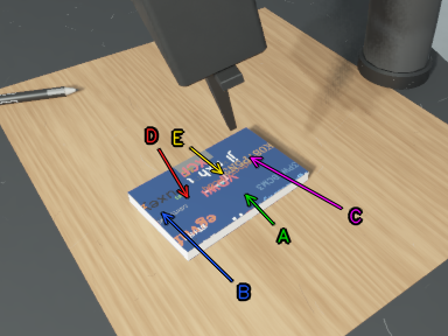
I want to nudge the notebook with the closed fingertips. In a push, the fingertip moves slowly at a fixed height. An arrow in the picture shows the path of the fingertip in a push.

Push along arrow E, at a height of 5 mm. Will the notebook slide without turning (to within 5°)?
No.
